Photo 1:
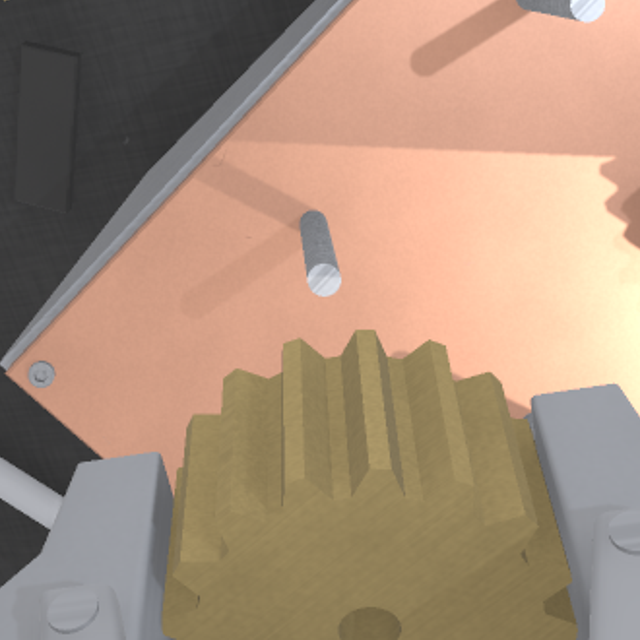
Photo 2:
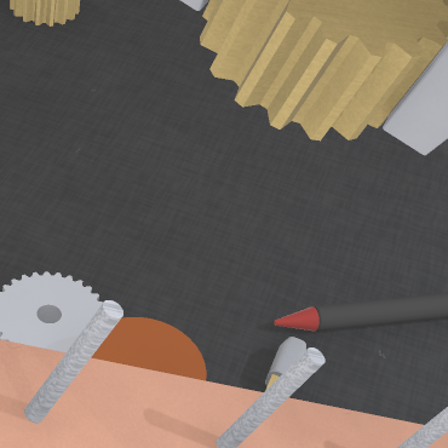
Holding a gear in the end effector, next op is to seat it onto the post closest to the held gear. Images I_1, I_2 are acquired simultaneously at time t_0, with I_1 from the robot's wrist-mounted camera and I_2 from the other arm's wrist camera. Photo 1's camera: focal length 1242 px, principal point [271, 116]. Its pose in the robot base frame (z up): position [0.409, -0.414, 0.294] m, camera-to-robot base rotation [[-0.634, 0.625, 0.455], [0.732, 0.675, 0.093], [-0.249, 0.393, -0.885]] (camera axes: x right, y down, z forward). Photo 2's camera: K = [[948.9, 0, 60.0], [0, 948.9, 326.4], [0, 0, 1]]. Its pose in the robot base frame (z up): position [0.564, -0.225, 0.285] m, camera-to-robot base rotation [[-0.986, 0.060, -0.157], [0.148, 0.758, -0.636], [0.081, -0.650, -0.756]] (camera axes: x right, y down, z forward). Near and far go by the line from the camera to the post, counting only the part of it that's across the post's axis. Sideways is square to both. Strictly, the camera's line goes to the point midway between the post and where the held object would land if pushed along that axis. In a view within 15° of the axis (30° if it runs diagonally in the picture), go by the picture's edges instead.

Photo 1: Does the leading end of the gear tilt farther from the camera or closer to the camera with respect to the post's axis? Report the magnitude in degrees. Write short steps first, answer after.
If it were straight, the gear would be seen about 24° from end-on
It's seen about 42° from end-on
Its back end leans 42 - 24 = 18° farther from the camera, so its leading end points closer to the camera
Answer: Closer, 18°

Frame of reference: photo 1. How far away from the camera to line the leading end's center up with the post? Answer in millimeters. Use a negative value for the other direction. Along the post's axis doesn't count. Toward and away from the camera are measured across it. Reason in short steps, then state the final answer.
Photo 1: leading end at [356, 477], post at [324, 280]
Photo 2: leading end at [298, 58], post at [113, 309]
Let g be the gap along the axis, d the offset away from photo 1's camera, and s the offset to the right in photo 1
s ≈ -0.6 mm
In photo 1 it looks 21.6 mm out along the axis: 0.26 g + 0.97 d + 0.01 s = 21.6
In photo 2 it looks 57.9 mm out along the axis: 0.8 g - 0.6 d = 57.9
Solving: g = 74.2 mm, d = 2.4 mm
Answer: -2.4

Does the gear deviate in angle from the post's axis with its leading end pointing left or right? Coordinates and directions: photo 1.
Right
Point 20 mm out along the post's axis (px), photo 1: [330, 314]
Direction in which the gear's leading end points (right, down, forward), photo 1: [0.00, -0.44, 0.90]
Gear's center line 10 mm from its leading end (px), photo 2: [324, 17]
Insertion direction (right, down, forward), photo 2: [-0.45, 0.62, 0.64]
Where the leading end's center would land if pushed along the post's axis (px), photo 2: [107, 312]
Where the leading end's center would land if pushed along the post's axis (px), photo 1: [323, 293]
